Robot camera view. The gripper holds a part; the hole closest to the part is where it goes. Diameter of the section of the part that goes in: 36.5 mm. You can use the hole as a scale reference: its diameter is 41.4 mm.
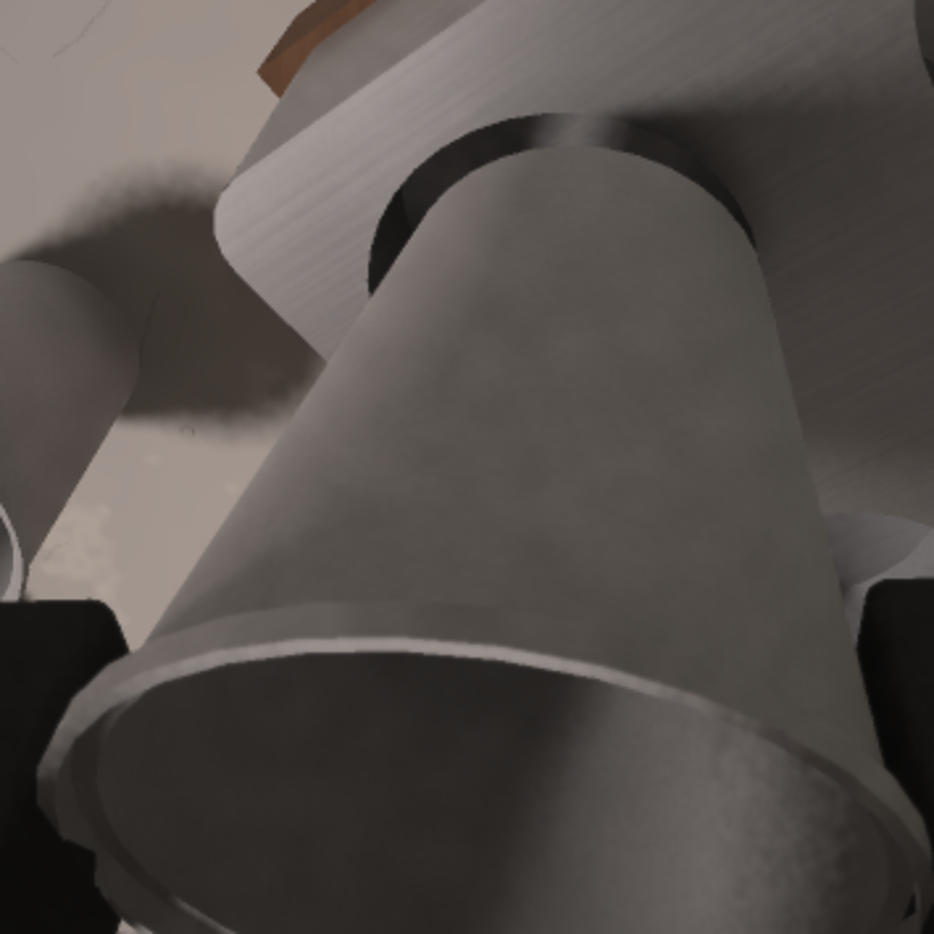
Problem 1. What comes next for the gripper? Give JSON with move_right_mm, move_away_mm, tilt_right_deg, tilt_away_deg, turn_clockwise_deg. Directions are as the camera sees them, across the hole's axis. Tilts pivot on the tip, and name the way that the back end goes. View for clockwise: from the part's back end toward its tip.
{"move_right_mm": -2.0, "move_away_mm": 1.9, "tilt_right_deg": 5, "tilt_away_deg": -5, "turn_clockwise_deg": 0}
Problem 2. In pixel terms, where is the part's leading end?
x=584, y=307
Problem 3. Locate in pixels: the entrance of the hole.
x=565, y=298
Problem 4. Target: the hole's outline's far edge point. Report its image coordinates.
x=560, y=447
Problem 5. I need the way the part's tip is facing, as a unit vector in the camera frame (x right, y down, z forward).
[0.10, -0.64, 0.76]
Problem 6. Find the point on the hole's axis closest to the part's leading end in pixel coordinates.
x=563, y=321
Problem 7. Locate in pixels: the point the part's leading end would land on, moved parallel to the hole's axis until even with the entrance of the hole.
x=584, y=284
